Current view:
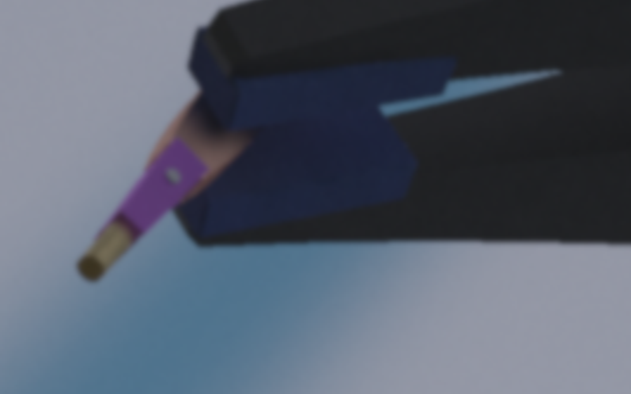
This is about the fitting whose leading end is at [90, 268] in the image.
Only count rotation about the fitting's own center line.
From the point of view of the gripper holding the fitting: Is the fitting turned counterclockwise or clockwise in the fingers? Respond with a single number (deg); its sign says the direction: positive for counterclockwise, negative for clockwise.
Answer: 21
